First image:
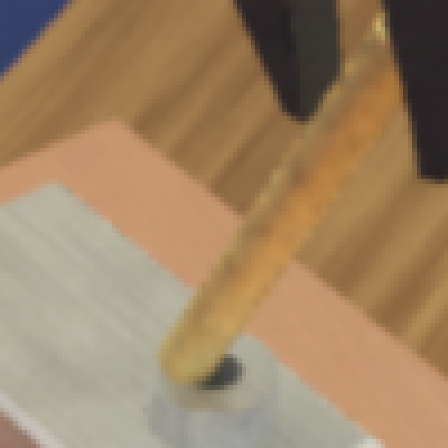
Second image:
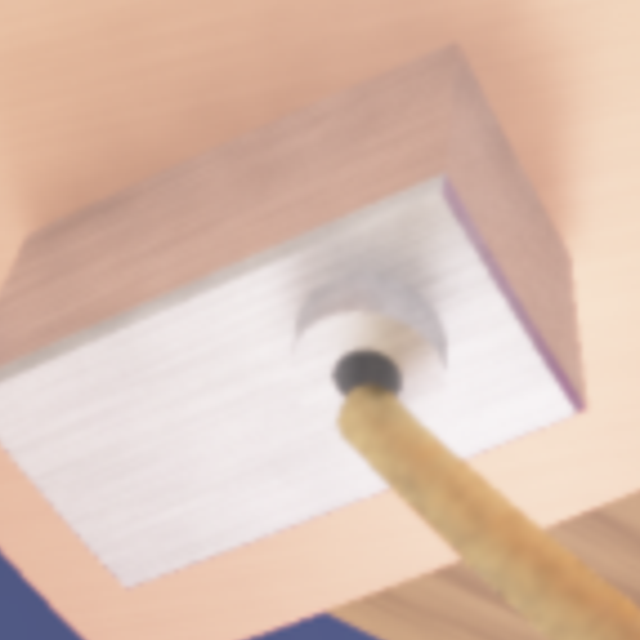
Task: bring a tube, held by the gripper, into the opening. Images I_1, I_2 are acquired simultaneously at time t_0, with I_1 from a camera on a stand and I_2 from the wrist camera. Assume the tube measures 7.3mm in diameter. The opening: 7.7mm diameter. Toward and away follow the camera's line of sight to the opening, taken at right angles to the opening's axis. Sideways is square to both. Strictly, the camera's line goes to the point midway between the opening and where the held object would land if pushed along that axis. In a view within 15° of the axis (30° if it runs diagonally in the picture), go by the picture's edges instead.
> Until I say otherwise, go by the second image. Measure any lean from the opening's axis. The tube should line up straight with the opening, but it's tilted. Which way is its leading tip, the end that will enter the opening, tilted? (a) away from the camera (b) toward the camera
a
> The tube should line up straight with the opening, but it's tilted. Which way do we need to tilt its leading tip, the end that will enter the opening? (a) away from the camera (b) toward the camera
b
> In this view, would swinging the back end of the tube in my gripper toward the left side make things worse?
No
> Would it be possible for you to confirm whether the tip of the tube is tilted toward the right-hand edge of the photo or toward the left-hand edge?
It is tilted toward the left-hand edge.
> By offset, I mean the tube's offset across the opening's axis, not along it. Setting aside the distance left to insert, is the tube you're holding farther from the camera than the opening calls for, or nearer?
Farther
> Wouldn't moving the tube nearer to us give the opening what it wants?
Yes
